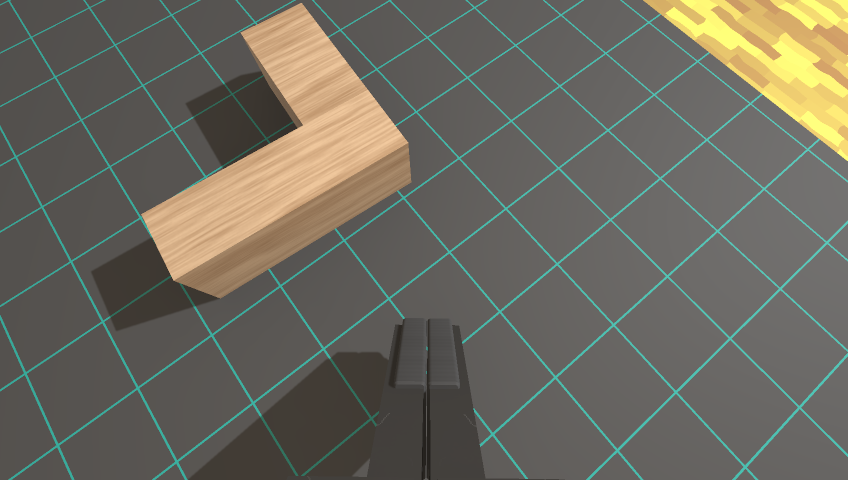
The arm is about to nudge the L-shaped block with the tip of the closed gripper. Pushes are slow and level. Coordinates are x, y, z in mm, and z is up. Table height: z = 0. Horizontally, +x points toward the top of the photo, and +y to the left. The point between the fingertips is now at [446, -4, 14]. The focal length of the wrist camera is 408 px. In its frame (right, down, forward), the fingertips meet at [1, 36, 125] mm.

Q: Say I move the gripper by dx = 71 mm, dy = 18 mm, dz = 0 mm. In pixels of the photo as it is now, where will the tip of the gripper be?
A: [376, 154]

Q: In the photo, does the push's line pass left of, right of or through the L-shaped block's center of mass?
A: Right of it

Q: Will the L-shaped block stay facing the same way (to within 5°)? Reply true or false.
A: false

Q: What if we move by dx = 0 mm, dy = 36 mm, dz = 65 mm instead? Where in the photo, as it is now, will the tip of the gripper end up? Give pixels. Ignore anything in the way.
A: [196, 336]

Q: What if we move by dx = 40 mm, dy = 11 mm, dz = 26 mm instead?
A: [388, 202]

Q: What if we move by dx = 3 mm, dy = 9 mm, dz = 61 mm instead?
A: [373, 322]

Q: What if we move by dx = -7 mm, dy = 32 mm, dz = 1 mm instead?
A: [320, 379]
